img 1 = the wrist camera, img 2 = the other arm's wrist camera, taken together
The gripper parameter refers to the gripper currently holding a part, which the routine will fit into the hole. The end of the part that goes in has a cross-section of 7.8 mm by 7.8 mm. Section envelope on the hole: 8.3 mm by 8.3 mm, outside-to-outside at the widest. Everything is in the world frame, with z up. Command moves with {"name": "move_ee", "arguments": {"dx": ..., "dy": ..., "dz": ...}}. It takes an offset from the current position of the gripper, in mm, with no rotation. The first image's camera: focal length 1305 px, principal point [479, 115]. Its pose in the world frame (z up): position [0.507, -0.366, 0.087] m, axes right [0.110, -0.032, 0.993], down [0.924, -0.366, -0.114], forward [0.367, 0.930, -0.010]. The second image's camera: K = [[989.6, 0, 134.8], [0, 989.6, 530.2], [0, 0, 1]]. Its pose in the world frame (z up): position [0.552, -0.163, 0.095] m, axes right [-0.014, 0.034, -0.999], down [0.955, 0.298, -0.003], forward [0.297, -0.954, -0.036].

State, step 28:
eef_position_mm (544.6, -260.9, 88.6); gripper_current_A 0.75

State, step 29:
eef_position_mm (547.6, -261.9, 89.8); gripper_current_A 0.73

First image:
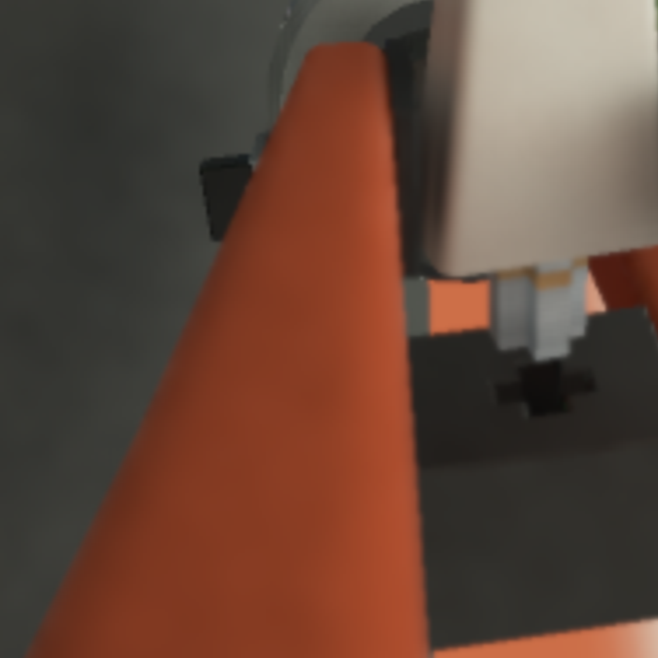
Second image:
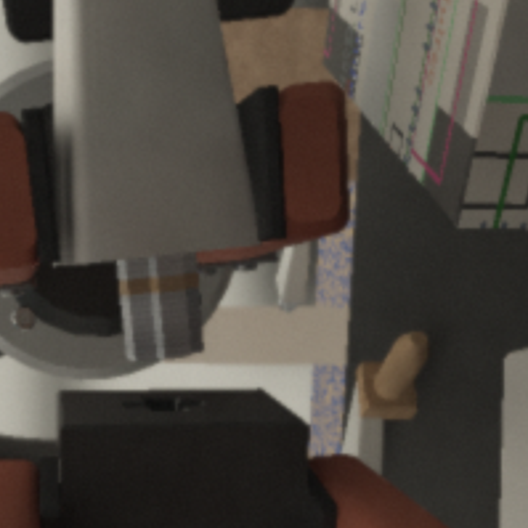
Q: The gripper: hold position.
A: {"name": "move_ee", "arguments": {"dx": 0.0, "dy": 0.0, "dz": 0.0}}
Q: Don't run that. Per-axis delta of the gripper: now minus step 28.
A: (3.0, -1.0, 1.2)
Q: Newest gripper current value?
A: 0.73 A
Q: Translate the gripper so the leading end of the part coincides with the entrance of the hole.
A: {"name": "move_ee", "arguments": {"dx": 5.1, "dy": 0.0, "dz": 0.0}}
